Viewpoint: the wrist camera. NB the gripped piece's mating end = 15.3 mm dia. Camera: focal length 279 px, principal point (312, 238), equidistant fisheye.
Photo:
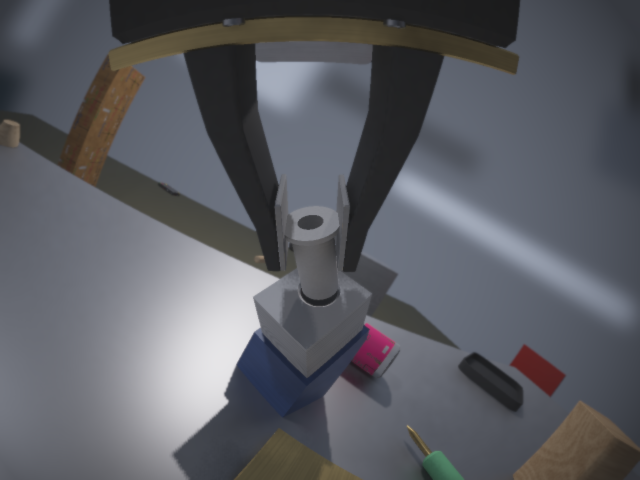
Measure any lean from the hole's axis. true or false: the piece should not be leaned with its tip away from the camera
false
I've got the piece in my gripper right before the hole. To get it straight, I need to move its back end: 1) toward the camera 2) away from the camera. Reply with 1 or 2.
1
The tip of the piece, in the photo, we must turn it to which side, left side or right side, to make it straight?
left
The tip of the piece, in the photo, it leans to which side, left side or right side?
right
